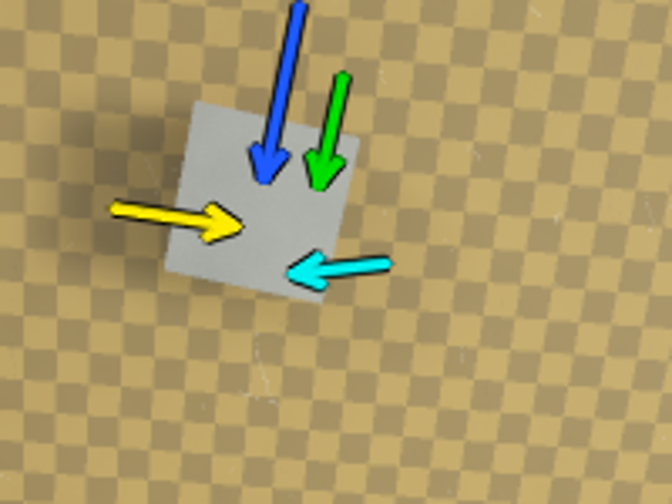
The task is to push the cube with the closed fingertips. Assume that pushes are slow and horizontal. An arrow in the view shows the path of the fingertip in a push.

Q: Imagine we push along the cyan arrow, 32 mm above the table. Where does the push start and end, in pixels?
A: From (385, 263) to (293, 274)

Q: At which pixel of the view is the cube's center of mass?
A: (258, 202)

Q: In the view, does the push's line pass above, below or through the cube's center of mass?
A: Below it

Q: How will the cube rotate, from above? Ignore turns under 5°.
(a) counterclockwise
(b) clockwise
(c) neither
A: b
